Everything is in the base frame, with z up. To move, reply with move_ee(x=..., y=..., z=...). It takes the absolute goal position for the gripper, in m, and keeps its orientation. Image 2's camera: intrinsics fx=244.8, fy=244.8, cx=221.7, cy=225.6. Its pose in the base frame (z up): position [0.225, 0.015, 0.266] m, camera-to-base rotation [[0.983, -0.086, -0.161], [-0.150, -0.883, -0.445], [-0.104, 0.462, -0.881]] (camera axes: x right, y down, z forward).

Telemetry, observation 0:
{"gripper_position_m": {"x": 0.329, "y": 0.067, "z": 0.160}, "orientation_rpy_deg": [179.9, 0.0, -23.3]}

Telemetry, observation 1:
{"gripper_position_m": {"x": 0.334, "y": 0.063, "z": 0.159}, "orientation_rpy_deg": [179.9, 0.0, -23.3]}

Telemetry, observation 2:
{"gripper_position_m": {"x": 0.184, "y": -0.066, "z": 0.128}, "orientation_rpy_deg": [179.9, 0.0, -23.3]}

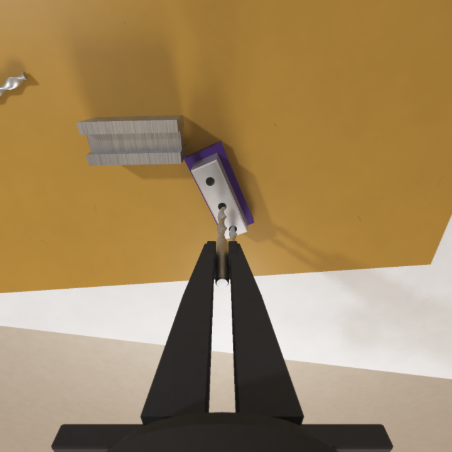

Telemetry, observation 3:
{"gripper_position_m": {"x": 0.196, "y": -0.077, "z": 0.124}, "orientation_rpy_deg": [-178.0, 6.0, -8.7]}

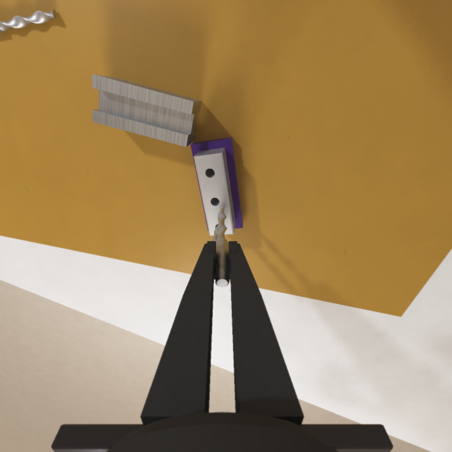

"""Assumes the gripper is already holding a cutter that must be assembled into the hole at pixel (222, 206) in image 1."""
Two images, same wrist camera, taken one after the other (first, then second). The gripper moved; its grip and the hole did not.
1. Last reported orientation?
[-178.0, 6.0, -8.7]
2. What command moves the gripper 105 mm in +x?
move_ee(x=0.301, y=-0.077, z=0.124)
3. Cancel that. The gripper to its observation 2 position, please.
move_ee(x=0.184, y=-0.066, z=0.128)
